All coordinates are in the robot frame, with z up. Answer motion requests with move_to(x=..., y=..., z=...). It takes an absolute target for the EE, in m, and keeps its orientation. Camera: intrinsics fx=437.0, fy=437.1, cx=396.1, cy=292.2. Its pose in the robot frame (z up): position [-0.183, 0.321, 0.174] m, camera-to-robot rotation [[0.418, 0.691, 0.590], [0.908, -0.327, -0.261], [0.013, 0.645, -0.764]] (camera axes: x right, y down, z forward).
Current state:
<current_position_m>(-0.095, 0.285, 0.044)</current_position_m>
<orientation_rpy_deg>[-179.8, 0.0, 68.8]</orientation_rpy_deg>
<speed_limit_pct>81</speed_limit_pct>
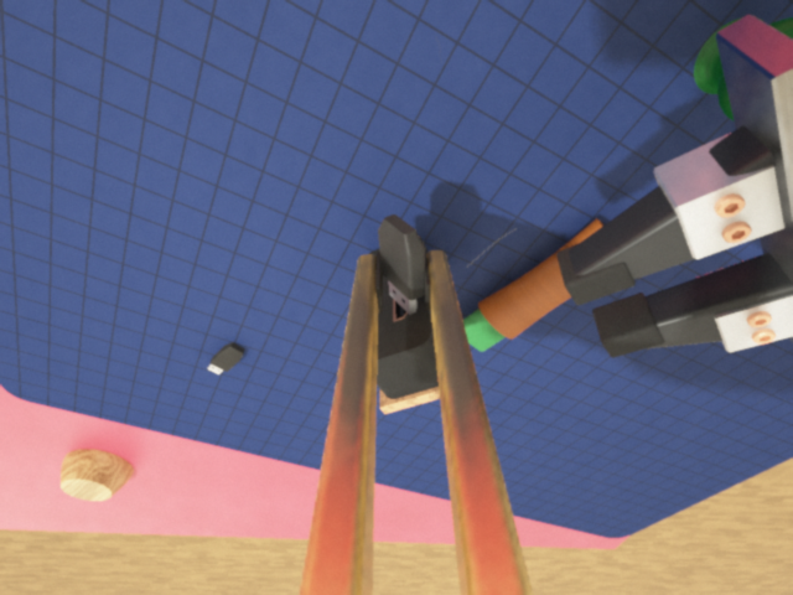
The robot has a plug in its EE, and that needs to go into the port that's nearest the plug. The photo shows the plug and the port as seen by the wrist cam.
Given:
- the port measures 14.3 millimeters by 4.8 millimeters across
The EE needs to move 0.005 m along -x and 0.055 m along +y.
move_to(x=-0.100, y=0.340, z=0.044)
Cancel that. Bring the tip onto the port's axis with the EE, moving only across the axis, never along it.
move_to(x=-0.095, y=0.282, z=0.041)
